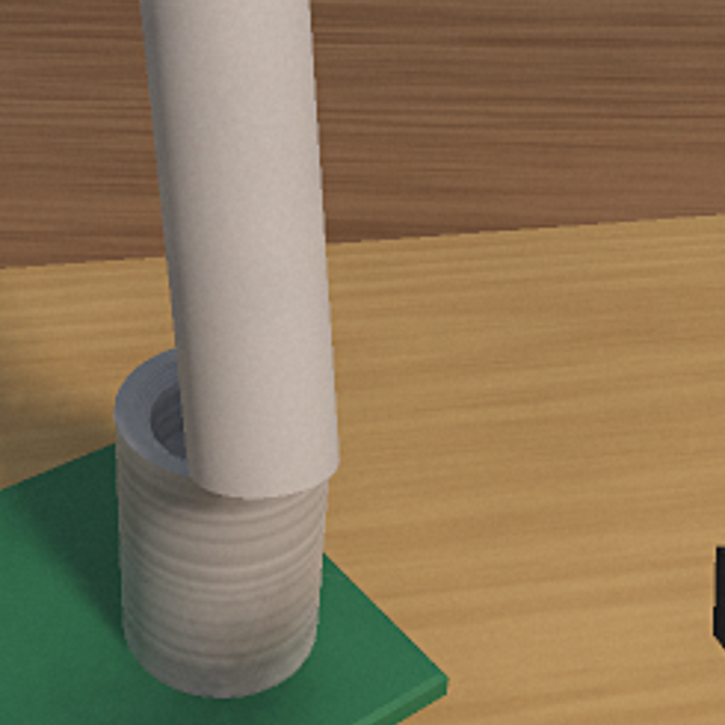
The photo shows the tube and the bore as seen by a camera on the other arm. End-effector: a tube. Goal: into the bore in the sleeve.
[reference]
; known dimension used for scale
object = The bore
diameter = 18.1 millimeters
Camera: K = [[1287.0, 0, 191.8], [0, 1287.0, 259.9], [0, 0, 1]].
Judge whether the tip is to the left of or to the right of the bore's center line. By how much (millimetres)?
5 mm right
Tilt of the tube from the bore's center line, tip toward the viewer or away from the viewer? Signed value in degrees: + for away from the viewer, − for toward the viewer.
-15.7
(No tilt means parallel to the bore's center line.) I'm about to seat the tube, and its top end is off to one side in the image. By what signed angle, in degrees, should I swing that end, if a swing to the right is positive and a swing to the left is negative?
6.2°
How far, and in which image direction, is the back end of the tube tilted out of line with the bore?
6.2° to the left
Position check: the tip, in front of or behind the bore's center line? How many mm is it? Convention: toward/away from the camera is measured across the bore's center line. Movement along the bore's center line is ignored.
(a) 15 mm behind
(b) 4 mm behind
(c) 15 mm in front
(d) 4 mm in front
c
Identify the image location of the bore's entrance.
(223, 406)
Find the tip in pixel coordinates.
(263, 462)
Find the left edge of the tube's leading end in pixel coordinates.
(188, 467)
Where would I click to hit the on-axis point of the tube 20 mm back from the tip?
(248, 289)
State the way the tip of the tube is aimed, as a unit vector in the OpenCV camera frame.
[0.09, 0.95, 0.29]
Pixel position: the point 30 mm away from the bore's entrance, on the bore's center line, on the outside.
(227, 191)
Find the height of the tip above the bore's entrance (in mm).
5
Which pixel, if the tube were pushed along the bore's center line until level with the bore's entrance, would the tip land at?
(262, 494)
